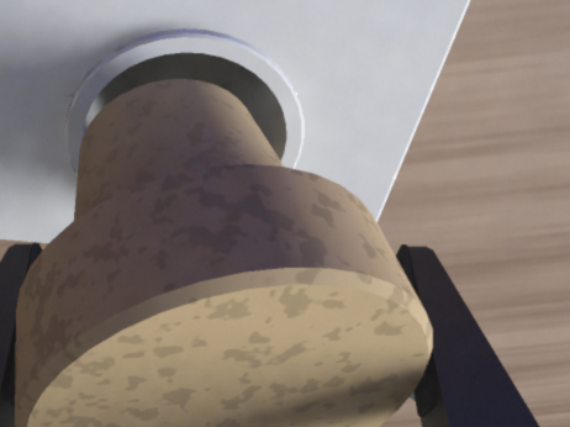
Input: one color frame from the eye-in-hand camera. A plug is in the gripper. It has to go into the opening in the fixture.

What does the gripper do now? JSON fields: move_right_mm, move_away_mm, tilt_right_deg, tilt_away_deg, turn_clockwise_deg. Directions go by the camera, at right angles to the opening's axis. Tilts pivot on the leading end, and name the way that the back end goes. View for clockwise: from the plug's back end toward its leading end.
{"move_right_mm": 2.6, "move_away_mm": 1.4, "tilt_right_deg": -8, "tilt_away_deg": -7, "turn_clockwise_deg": 0}

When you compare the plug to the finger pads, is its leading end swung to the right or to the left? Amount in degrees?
13° left
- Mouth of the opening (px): (185, 143)
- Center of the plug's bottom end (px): (169, 151)
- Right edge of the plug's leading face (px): (254, 138)
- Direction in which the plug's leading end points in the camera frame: [-0.19, -0.62, 0.76]
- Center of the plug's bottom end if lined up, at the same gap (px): (186, 157)
